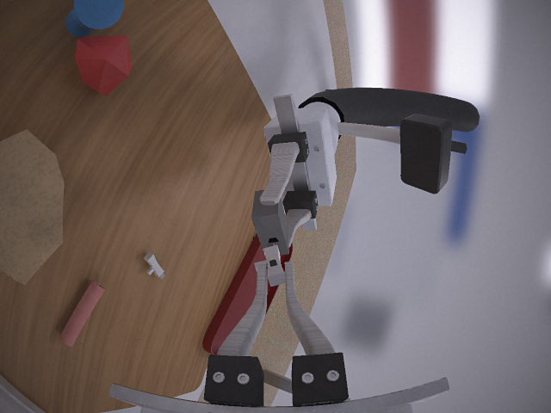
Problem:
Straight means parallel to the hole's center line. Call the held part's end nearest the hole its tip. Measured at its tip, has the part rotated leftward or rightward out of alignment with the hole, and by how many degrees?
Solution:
Leftward, 8°
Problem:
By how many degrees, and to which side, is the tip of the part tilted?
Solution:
8° to the left
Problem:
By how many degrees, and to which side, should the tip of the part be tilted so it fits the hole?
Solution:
8° to the right
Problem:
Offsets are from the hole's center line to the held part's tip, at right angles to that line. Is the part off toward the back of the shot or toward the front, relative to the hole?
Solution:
Toward the front
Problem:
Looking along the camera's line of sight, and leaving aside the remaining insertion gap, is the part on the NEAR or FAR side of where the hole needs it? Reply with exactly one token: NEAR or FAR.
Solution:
NEAR
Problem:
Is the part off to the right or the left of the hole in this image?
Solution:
The left
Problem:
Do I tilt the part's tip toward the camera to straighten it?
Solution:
Yes.
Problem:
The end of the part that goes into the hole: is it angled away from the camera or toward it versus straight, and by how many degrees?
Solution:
Away from the camera, 11°
